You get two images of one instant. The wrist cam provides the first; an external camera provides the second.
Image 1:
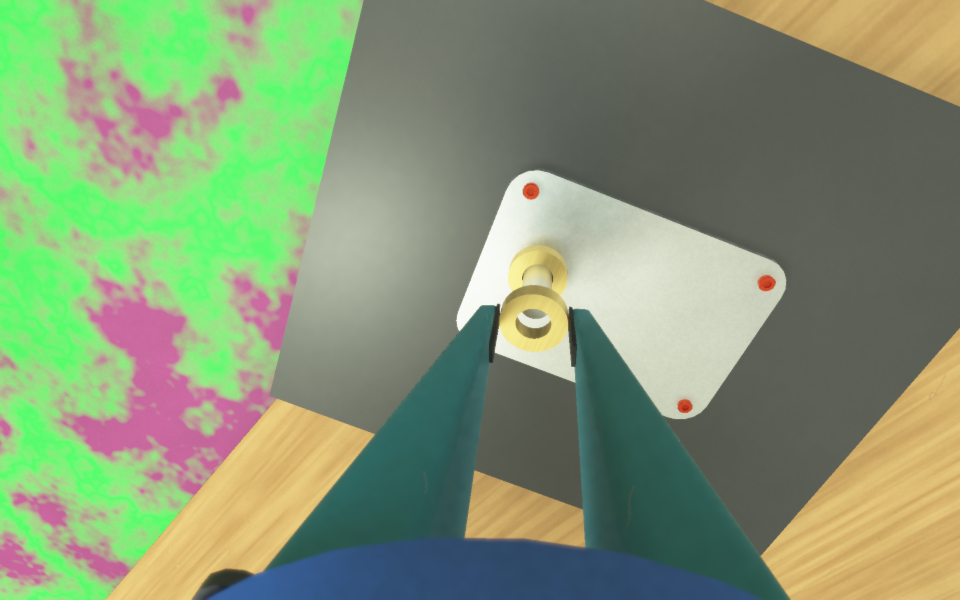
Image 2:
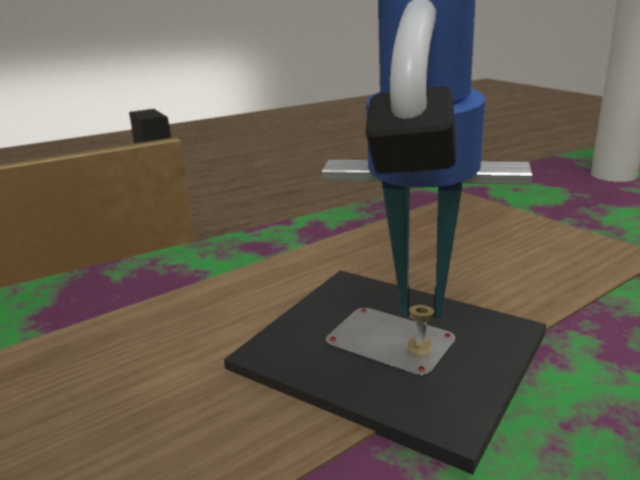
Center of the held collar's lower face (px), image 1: (534, 313)
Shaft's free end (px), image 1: (535, 306)
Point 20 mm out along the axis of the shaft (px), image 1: (531, 353)
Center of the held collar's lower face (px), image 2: (421, 316)
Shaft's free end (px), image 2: (421, 321)
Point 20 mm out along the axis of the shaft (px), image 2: (422, 292)
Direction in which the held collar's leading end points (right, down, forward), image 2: [0.00, 0.94, 0.33]
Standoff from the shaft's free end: 0.3 cm
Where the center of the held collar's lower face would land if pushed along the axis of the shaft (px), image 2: (421, 321)
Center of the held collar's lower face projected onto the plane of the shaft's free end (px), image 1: (535, 306)

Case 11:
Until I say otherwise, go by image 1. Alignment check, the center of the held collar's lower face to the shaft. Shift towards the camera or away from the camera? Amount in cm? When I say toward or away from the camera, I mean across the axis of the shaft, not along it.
0.0 cm
